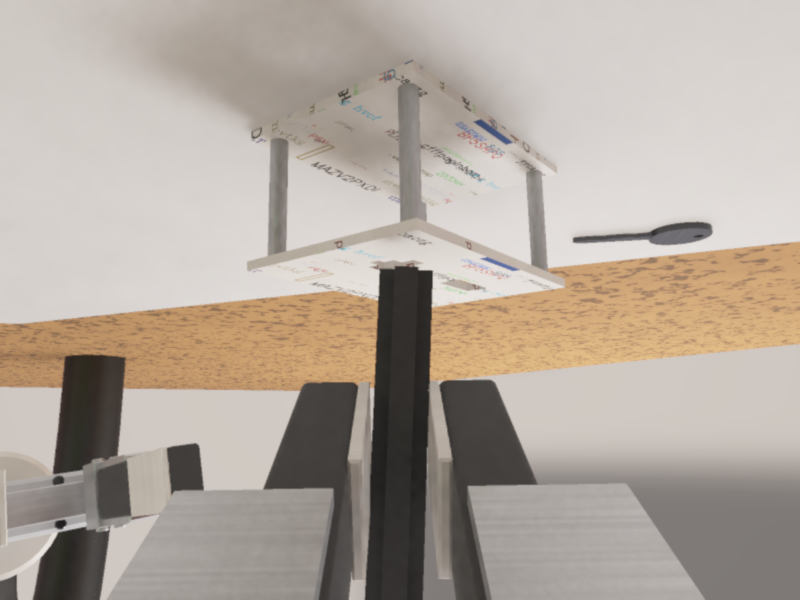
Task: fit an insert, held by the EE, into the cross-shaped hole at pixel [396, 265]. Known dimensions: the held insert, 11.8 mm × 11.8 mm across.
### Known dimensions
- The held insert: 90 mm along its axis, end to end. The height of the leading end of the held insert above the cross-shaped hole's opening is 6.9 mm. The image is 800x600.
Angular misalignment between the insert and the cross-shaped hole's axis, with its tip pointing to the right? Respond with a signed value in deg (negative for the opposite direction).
3
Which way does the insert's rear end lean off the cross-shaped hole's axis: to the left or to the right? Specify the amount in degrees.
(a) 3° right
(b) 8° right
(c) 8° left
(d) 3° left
d
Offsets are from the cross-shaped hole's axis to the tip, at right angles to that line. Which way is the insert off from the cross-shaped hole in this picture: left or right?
right
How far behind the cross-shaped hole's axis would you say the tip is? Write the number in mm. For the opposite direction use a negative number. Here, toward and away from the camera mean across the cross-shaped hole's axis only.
-21.7
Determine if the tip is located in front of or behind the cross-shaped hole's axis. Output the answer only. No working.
In front
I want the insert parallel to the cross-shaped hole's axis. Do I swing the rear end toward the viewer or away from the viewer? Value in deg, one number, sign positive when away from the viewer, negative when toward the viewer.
-2
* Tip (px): (406,271)
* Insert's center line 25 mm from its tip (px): (401,384)
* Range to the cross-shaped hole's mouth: 16.2 cm
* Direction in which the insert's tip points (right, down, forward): [0.04, -0.99, 0.15]
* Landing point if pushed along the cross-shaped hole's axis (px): (405,241)
